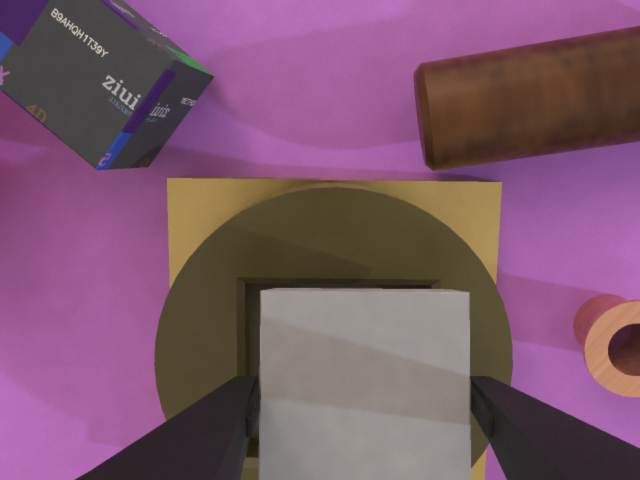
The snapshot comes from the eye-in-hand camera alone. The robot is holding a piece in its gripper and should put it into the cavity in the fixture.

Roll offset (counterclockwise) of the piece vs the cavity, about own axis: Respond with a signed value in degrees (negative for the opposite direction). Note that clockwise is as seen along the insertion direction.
1
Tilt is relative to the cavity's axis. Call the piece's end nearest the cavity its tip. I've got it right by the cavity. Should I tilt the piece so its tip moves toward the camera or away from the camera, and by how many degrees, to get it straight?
Tip toward the camera, 12°
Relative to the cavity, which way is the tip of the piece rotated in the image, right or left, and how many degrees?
Right, 2 degrees
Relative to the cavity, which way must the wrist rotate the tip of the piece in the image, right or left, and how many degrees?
Left, 2 degrees
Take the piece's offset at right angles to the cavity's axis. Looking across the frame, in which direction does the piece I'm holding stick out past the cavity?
To the right.
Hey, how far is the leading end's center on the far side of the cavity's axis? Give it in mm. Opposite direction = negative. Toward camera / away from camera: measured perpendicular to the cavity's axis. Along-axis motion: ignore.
-5.0
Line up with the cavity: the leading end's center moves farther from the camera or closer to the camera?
Farther
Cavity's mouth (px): x=336, y=376
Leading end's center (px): x=362, y=375
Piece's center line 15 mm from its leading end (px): x=363, y=387
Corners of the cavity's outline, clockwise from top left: x=243, y=284, x=433, y=287, x=425, y=463, x=245, y=461
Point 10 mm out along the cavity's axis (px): x=338, y=391
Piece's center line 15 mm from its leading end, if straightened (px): x=367, y=401
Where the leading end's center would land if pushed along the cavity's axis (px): x=358, y=355
